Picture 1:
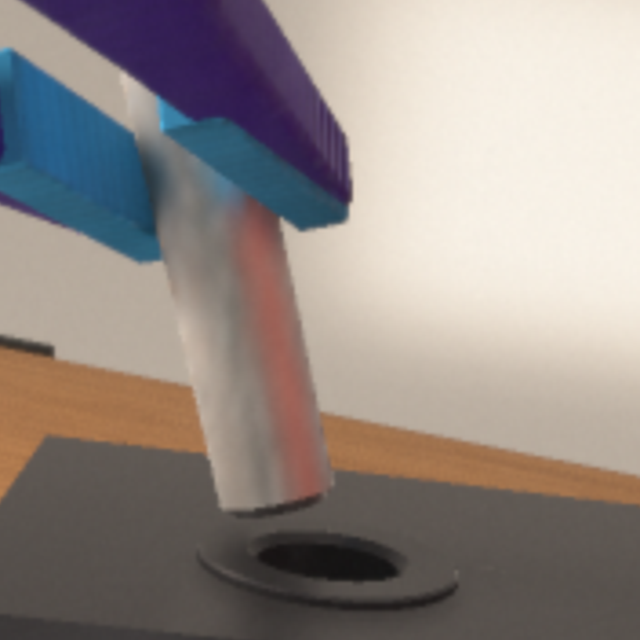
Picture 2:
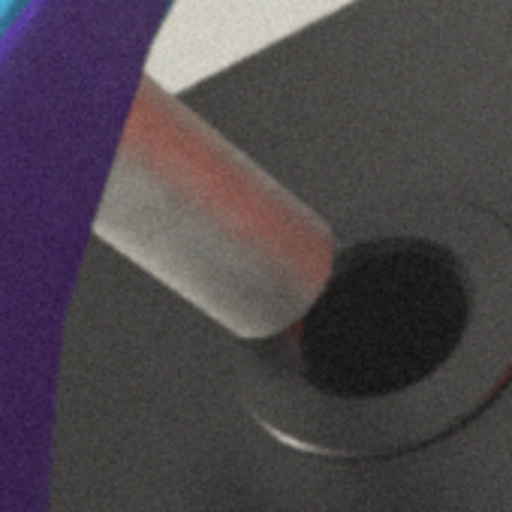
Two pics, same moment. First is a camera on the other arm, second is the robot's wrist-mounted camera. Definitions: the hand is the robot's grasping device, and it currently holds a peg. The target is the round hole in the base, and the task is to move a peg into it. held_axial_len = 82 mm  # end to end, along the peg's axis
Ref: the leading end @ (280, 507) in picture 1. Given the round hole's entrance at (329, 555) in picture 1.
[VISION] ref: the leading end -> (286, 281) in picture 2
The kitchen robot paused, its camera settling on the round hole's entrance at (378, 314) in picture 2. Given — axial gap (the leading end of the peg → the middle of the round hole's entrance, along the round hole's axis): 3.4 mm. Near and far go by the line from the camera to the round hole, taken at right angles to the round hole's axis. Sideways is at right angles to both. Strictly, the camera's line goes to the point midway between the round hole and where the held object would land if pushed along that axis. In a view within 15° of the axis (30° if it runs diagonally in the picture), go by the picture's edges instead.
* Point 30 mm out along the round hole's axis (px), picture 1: (356, 296)
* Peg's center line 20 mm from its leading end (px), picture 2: (148, 175)
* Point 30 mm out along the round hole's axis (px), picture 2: (264, 106)
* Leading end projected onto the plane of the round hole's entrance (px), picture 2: (299, 301)
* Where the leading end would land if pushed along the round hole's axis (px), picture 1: (277, 534)

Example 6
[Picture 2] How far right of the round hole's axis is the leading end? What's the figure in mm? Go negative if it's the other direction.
-6.2

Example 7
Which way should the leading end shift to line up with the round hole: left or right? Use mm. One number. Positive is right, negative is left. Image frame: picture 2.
6.2

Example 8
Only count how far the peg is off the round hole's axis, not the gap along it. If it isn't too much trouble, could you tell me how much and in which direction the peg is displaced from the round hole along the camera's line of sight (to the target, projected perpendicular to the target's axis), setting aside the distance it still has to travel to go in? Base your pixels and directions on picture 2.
6.9 mm away from the camera

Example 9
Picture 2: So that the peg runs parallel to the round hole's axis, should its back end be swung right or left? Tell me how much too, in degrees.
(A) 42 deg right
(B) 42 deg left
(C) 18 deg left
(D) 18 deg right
D

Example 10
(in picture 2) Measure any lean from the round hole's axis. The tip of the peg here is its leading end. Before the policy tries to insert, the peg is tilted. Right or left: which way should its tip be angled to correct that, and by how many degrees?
Left, 18 degrees
